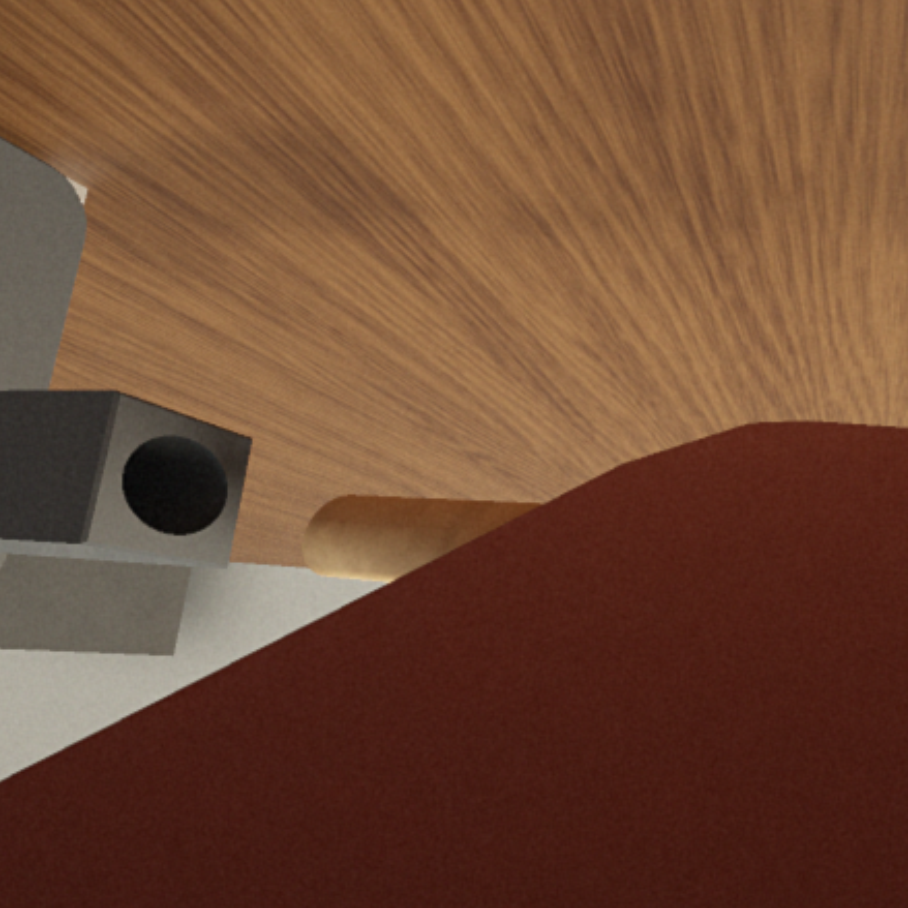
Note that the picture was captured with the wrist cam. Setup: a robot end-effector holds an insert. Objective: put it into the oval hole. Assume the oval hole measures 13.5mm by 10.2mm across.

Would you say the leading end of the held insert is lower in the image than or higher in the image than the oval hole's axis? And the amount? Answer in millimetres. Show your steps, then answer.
Tip at (341, 535), oval hole at (178, 485)
Gap along the axis ≈ 9.7 mm
Pushed straight in, it lands at (273, 531)
Its miss has a component of 41.2 px down in the image
Scale that way ≈ 9.06 px/mm
Offset = 41.2 / 9.06 = 4.5 mm
Final answer: lower, 4.5 mm
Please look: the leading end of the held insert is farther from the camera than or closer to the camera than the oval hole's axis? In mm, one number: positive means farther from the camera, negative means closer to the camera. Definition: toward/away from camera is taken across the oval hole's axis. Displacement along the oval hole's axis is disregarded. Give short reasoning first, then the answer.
Tip at (341, 535), oval hole at (178, 485)
Gap along the axis ≈ 9.7 mm
Pushed straight in, it lands at (273, 531)
Its miss has a component of 97.8 px farther from the camera
Scale that way ≈ 6.95 px/mm
Offset = 97.8 / 6.95 = 14.1 mm
Final answer: 14.1
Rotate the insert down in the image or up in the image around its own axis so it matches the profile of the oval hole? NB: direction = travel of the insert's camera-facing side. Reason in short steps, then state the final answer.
Across its tip, its midline runs from (333, 499) to (349, 570)
Matched to the oval hole, that would run from (348, 497) to (334, 573)
So it's rolled about 31° down in the image
Final answer: up
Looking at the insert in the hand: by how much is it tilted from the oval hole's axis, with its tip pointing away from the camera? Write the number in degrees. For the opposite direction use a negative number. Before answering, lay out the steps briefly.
If it were straight, the insert would be seen about 52° from end-on
It's seen about 48° from end-on
Its tail end leans 52 - 48 = 4° closer to the camera, so its tip points farther from the camera
Final answer: 4
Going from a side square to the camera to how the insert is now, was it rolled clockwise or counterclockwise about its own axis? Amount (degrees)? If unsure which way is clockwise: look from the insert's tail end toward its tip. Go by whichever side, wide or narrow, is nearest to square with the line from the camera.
counterclockwise, 25 degrees
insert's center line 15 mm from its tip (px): (449, 542)
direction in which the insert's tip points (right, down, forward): [-0.92, -0.02, 0.39]
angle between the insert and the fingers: 70 degrees
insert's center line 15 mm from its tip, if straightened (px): (455, 541)
